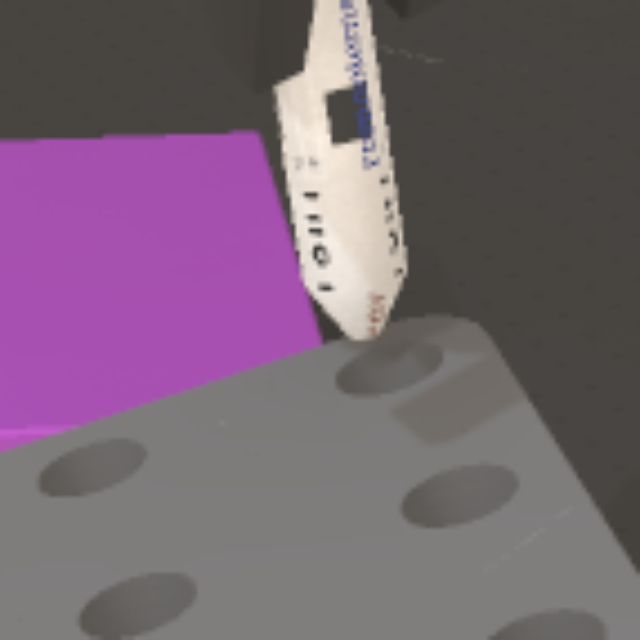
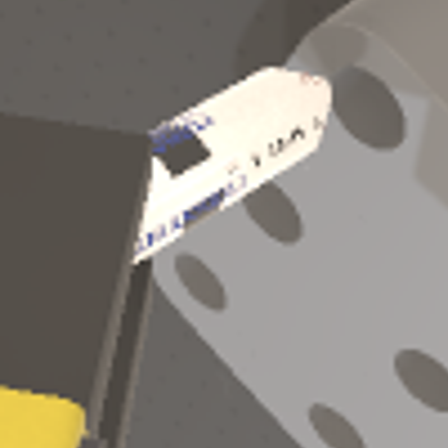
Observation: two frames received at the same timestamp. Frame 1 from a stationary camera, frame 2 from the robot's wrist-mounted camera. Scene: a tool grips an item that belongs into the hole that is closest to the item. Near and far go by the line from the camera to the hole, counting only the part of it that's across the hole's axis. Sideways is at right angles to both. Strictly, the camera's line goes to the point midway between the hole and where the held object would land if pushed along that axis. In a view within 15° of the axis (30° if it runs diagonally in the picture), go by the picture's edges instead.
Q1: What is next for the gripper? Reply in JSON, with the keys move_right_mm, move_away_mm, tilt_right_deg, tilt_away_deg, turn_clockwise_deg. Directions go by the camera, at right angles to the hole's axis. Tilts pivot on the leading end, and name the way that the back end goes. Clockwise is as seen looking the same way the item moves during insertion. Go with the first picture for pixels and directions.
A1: {"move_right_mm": 1.6, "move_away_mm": -5.4, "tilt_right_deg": -7, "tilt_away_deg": -4, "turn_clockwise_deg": 0}
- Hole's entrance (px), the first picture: (389, 368)
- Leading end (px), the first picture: (364, 333)
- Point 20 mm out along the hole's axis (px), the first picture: (342, 208)
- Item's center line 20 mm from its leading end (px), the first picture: (338, 165)
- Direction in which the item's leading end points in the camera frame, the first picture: [0.13, 0.94, 0.33]
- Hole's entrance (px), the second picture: (366, 108)
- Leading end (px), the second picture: (321, 90)
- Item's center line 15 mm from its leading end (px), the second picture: (240, 138)
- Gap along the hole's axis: 2 mm
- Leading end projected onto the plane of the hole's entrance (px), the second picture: (333, 80)
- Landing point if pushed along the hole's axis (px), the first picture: (370, 352)
